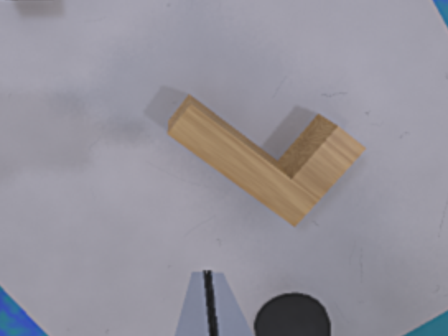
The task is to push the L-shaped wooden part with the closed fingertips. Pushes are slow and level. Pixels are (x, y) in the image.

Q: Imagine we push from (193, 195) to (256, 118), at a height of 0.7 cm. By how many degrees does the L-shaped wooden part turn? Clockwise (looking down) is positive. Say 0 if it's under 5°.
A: 39

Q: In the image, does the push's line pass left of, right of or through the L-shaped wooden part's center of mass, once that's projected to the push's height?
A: Left of it

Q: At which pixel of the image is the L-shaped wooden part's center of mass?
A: (263, 157)
